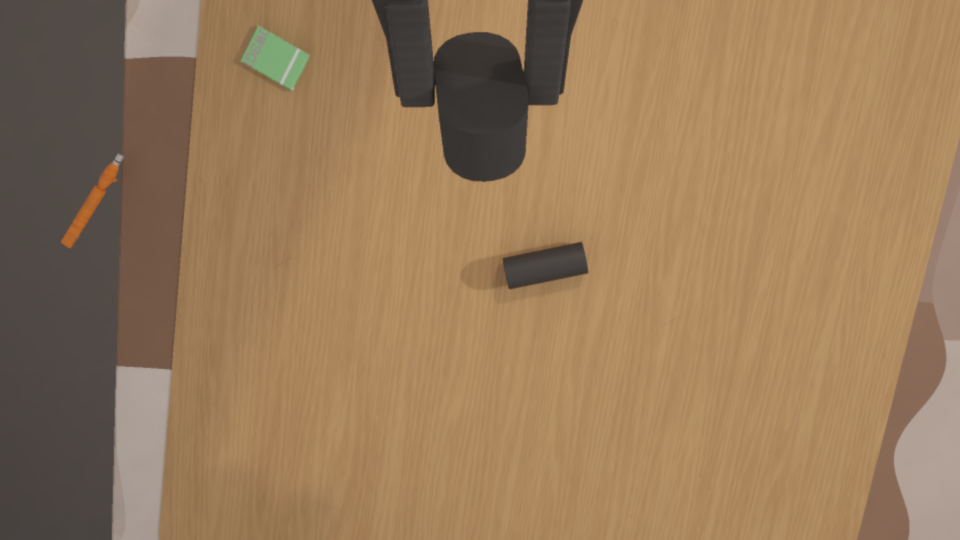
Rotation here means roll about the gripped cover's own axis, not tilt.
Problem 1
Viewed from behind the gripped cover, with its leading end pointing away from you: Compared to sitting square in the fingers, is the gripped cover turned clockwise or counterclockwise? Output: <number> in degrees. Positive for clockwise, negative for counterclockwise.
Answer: -7

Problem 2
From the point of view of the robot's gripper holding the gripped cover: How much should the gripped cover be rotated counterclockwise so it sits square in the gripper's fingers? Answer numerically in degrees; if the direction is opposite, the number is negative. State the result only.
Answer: -7

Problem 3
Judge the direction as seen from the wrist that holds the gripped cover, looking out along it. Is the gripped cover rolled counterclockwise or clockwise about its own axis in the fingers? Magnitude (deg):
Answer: 7° counterclockwise

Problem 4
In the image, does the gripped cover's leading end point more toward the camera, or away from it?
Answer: away
